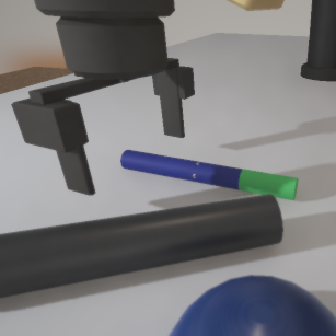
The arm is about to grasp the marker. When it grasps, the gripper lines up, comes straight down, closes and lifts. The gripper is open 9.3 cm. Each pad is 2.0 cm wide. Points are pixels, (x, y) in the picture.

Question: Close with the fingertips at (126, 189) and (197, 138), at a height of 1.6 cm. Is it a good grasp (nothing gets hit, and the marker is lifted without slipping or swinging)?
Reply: No
